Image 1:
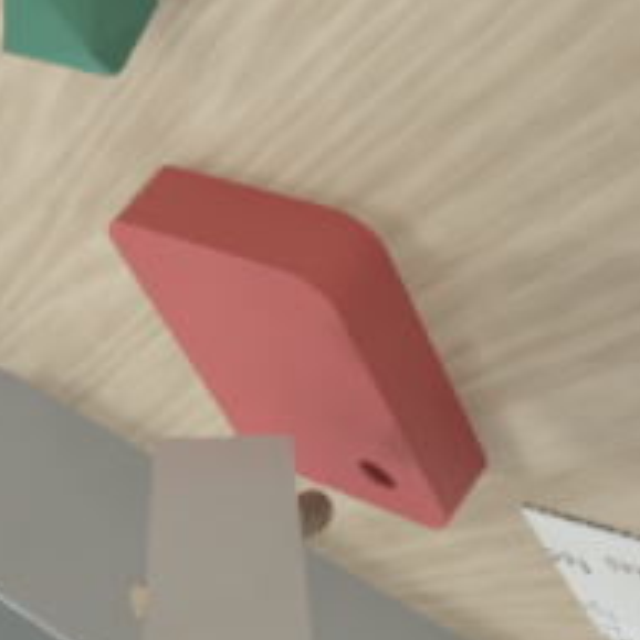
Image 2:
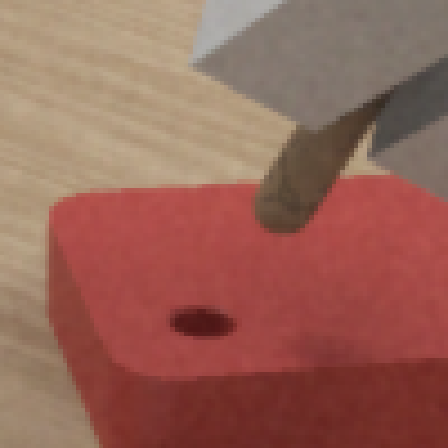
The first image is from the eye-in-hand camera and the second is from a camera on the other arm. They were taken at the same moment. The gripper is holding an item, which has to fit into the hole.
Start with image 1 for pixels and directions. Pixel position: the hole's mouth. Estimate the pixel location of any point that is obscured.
[376, 475]
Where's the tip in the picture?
[326, 502]
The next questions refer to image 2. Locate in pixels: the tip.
[267, 229]
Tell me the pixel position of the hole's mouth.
[204, 321]
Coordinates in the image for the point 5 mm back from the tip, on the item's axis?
[301, 176]
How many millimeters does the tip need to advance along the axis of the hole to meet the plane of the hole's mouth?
7.7 mm
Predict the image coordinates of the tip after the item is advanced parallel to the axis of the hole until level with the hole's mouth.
[262, 317]
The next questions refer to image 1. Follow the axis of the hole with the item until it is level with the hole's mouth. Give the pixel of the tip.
[363, 452]
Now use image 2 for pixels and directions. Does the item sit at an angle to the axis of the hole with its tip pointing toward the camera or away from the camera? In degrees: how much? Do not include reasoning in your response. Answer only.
toward, 9 deg
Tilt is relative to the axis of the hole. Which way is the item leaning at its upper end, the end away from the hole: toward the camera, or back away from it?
Back away from it
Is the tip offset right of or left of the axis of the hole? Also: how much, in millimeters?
right, 4.6 mm
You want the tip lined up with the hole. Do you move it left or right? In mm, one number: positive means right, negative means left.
-4.6
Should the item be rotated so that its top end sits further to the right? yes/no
no
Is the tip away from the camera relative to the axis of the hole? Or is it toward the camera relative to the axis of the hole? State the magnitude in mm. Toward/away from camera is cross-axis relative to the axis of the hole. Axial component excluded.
away, 1.2 mm
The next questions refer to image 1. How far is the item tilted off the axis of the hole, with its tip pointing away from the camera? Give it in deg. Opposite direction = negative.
24
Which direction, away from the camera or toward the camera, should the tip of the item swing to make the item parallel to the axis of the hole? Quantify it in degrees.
toward, 24 deg
